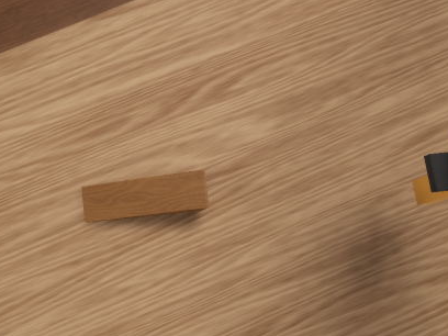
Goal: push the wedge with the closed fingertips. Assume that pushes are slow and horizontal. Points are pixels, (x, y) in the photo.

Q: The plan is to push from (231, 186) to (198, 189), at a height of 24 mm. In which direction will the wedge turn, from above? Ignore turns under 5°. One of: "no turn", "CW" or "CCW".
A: no turn
